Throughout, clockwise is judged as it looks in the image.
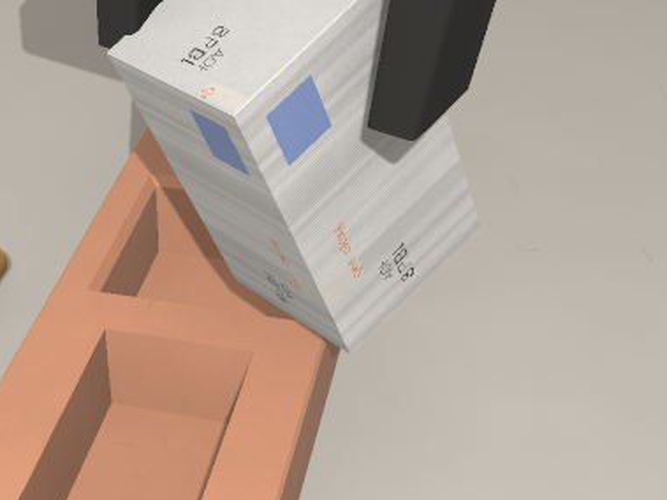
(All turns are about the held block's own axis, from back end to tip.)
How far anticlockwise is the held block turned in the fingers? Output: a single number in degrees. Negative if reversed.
-17.7
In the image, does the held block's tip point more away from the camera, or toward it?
Away
